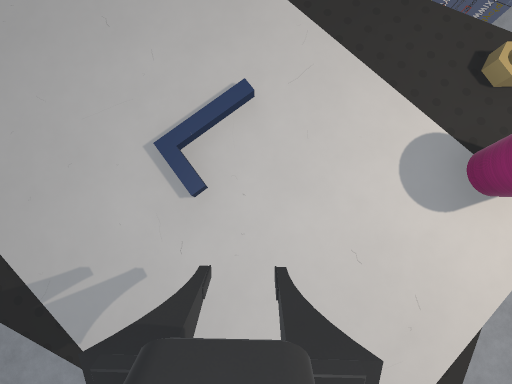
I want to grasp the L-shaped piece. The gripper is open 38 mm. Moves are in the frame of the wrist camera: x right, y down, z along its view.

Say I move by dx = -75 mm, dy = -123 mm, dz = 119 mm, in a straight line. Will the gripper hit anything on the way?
Yes.

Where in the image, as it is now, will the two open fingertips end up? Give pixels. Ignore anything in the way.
[162, 121] and [197, 122]

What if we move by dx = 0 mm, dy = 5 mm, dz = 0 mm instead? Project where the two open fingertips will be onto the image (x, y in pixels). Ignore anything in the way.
[211, 278] and [274, 279]

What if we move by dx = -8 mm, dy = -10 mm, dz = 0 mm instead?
[198, 254] and [261, 255]
